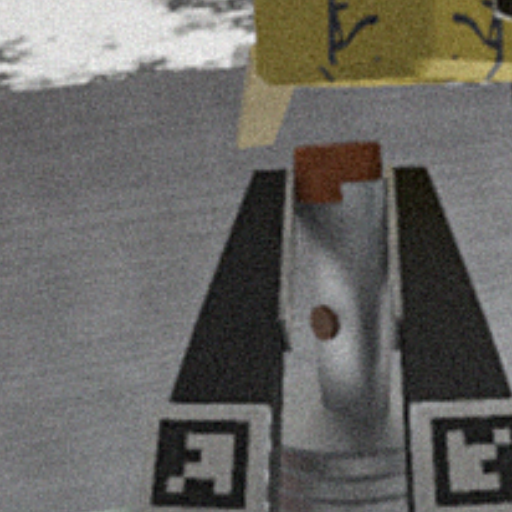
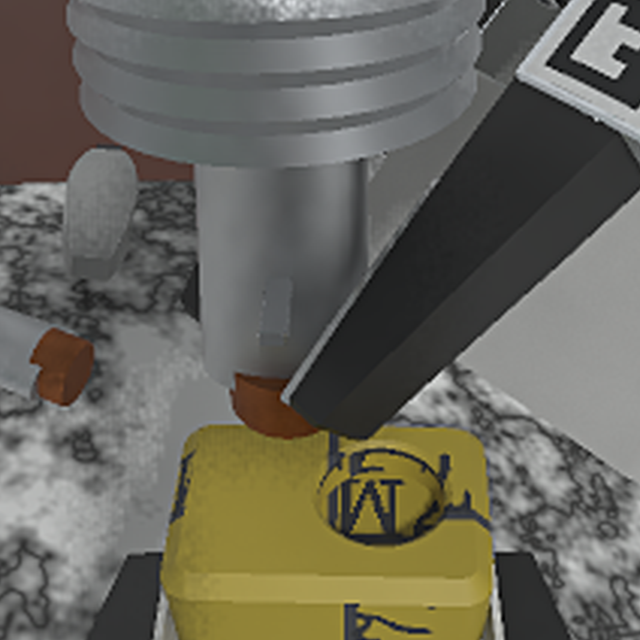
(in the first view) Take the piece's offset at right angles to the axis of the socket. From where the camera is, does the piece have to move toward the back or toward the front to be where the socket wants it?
front
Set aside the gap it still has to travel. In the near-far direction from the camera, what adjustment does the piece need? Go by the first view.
Move it nearer the camera.
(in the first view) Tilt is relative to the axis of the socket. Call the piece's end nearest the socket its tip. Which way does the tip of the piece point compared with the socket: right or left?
Left
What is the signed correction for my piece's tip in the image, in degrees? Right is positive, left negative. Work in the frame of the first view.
3°
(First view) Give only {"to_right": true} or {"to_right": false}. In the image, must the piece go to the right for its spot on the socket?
{"to_right": true}
